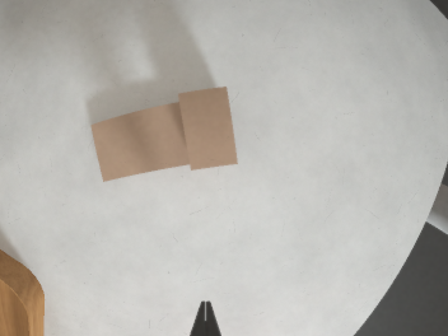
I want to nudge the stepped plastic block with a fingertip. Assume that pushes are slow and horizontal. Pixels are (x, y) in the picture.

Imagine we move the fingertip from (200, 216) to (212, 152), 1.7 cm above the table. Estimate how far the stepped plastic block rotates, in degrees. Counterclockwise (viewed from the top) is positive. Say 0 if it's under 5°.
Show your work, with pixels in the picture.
In the picture, it goes mostly up.
The center of mass is at (177, 134).
The push's line passes right of the center of mass.
Pushing up, right of the center of mass, turns it counterclockwise.
Answer: 15
